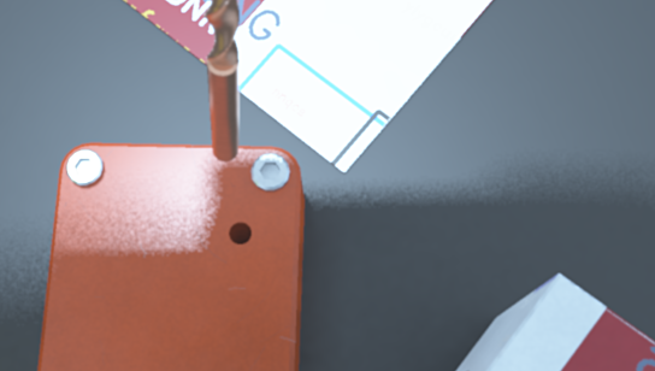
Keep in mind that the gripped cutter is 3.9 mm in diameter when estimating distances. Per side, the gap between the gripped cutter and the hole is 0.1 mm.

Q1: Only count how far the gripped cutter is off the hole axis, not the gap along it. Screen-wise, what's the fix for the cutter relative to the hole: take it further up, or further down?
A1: Take it further down on the screen.
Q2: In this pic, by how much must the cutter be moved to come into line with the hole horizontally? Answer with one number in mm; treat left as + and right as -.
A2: +1 mm
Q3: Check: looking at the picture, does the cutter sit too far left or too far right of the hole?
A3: Too far right
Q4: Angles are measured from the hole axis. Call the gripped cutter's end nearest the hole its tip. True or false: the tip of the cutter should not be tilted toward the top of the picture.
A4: False
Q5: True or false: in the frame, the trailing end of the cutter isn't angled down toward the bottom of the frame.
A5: True
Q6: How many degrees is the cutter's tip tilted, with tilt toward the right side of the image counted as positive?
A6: -6°
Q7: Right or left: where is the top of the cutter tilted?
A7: right
